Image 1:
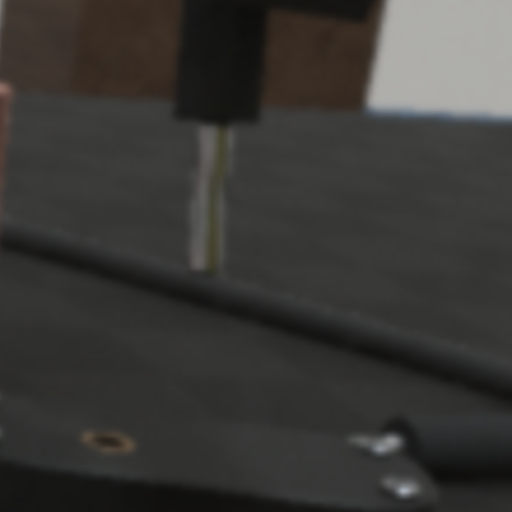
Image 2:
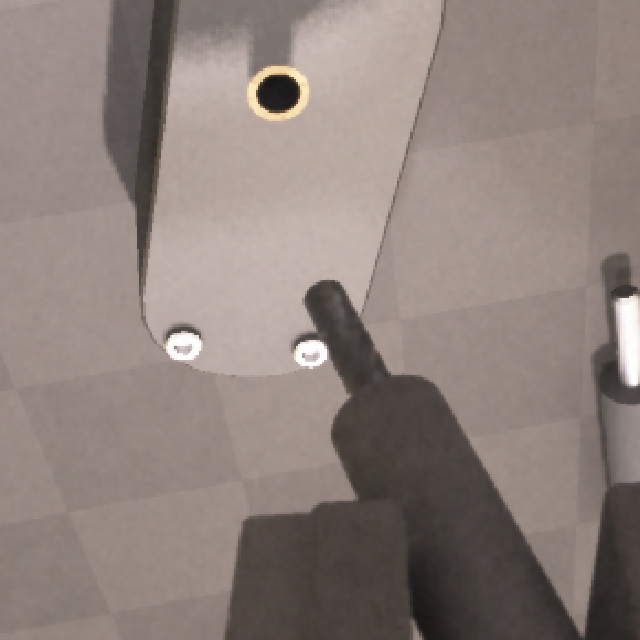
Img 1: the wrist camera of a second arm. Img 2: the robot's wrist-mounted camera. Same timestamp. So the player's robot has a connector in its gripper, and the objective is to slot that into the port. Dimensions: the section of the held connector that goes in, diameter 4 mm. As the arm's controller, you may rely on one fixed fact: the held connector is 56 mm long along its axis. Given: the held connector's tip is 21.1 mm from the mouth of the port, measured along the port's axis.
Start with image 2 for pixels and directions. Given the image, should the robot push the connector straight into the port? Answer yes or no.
No. Swing the connector's rear end 10 degrees left, pivoting on its leading end. Move the connector 8.7 mm closer to the camera. Then push it straight in.
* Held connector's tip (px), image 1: (203,274)
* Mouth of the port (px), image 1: (107,441)
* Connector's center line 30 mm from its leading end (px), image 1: (224,17)
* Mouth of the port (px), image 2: (278,93)
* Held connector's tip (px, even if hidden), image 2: (322,293)
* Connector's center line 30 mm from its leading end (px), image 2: (442,525)
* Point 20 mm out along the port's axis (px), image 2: (303,211)
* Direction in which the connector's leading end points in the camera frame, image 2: [-0.33, -0.64, 0.69]
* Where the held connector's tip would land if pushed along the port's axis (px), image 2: (295,165)
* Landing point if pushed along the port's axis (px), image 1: (173,442)
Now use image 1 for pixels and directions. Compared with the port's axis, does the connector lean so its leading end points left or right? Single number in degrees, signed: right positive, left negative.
5
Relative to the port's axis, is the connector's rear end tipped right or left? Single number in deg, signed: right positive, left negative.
-5
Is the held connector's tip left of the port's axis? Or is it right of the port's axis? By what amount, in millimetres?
Right, 7.6 mm
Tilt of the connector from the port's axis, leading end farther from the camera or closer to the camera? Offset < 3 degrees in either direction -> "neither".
Closer
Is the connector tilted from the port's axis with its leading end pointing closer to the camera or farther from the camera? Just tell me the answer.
Closer
